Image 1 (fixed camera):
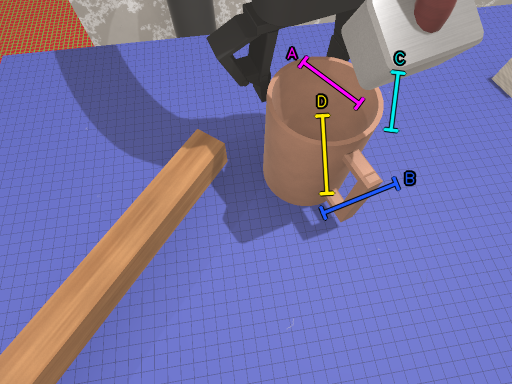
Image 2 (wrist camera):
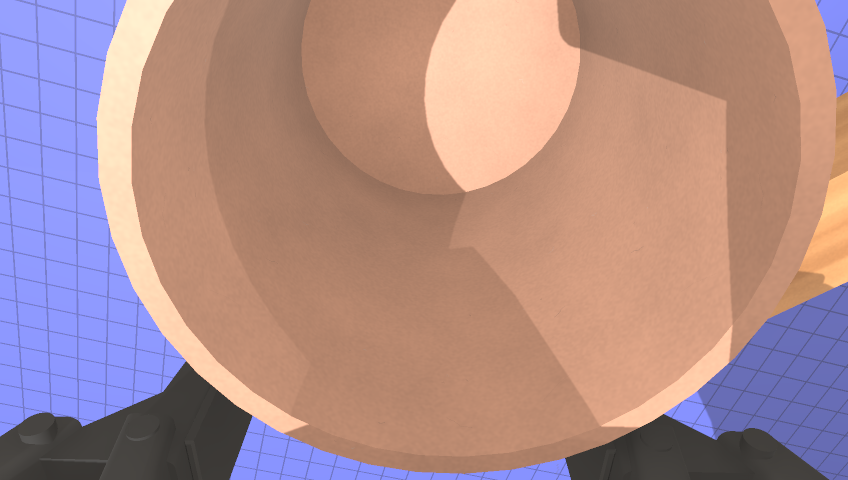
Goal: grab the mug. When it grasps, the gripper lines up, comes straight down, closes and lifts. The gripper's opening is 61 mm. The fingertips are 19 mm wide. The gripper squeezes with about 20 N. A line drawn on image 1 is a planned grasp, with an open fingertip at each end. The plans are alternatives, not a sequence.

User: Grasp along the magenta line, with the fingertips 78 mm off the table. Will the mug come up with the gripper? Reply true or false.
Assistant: false

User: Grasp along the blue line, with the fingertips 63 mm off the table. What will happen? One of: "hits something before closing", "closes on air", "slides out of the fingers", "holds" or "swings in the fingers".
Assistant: holds

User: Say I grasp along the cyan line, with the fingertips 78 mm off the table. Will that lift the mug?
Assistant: No
